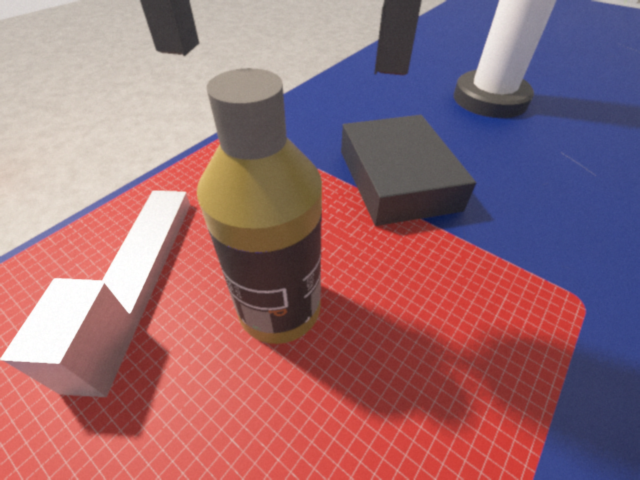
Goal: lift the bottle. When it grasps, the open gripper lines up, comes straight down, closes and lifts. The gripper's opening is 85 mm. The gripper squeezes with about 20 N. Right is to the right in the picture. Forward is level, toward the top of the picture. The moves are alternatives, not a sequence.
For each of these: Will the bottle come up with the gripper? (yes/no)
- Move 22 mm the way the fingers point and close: no
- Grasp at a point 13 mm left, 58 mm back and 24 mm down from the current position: no
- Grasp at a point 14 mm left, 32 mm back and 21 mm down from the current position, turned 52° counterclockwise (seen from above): yes
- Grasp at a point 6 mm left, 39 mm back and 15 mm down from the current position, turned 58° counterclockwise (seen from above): yes
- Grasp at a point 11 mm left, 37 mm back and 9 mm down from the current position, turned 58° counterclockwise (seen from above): yes
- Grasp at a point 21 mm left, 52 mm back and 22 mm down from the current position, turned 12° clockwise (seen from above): no
